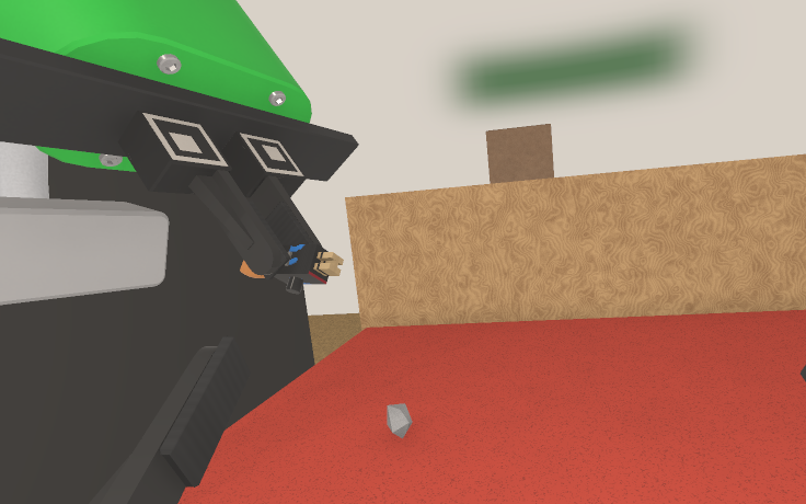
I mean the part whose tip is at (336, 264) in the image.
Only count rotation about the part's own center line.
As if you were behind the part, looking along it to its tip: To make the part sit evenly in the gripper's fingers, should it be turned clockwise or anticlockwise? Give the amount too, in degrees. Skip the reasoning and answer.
clockwise, 29°
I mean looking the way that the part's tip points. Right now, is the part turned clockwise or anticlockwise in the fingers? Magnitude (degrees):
anticlockwise, 29°
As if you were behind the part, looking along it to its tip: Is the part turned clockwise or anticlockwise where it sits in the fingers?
anticlockwise
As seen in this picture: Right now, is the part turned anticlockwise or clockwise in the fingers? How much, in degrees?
clockwise, 29°
